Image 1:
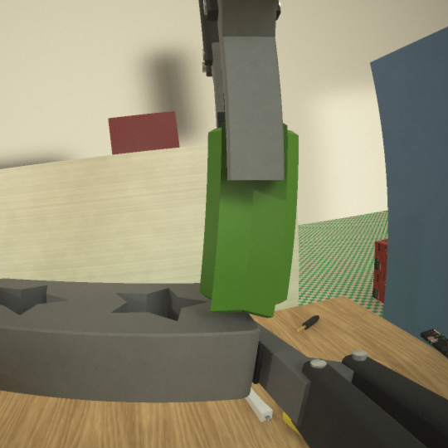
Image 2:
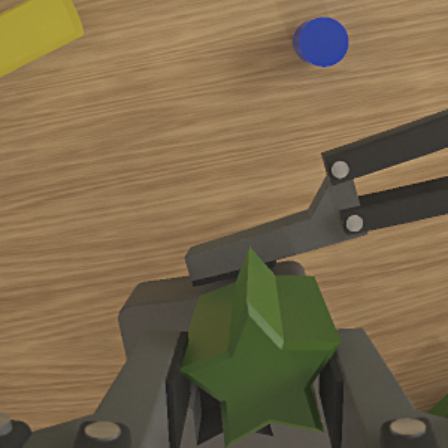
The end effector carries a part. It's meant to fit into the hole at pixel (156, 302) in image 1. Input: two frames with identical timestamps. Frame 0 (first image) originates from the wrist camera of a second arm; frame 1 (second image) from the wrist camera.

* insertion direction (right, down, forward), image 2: [0.00, 0.02, 1.00]
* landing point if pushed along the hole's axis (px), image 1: (241, 314)
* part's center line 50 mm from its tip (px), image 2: (262, 374)
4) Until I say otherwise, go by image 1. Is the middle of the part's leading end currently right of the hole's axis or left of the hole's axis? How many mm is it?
right, 28.7 mm
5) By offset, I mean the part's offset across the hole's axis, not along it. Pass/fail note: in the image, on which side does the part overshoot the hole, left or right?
Right
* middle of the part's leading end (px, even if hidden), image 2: (260, 302)
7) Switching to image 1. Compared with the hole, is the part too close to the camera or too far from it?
Too close
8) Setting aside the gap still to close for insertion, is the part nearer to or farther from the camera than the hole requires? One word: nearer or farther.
nearer
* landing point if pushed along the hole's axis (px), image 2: (259, 299)
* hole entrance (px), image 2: (225, 396)
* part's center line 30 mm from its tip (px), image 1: (251, 209)
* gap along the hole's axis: 3.4 mm
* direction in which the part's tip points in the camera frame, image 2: [0.00, 0.06, 1.00]
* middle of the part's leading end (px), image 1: (242, 304)
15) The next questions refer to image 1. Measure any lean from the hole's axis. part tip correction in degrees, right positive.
2
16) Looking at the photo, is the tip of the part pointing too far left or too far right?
It's pointing too far left.
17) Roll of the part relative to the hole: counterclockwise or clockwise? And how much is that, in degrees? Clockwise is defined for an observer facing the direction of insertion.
counterclockwise, 1°
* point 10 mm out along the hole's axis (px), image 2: (224, 412)
